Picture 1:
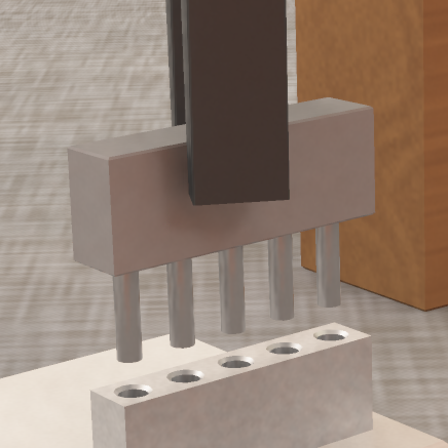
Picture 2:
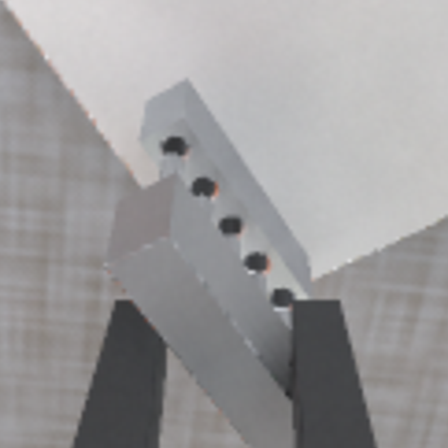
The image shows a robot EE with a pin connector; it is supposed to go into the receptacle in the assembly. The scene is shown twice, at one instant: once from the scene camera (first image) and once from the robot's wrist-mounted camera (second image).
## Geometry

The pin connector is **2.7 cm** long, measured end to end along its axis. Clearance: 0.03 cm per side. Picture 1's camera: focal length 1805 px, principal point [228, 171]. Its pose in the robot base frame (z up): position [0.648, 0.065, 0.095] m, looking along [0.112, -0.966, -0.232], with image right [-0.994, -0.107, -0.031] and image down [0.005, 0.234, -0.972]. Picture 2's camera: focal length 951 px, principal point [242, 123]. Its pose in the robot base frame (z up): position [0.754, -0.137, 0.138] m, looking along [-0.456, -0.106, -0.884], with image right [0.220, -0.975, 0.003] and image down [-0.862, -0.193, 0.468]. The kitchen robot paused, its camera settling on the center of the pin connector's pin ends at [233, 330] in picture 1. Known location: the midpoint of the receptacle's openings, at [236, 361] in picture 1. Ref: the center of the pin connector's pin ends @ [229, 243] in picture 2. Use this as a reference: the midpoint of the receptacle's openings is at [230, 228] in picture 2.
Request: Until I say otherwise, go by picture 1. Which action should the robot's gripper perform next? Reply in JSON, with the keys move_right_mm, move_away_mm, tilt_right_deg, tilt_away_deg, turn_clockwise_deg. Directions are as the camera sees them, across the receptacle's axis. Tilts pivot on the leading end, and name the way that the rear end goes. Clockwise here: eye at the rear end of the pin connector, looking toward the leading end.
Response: {"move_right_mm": 0.2, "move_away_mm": 0.1, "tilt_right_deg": 0, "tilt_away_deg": 0, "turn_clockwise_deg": 0}
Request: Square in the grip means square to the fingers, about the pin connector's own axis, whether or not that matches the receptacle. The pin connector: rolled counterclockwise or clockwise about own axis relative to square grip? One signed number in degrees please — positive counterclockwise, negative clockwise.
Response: 30
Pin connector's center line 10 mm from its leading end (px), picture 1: [230, 255]
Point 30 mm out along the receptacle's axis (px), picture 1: [228, 135]
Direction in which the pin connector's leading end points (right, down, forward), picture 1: [0.03, 0.97, 0.24]
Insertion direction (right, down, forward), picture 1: [0.03, 0.97, 0.23]
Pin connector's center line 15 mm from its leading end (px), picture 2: [228, 307]
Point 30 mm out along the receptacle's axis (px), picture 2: [228, 363]
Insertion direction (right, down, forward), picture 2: [0.00, -0.47, 0.88]
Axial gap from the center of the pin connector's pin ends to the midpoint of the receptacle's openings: 4 mm
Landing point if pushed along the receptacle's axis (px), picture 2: [230, 227]
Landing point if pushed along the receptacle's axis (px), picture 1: [234, 362]
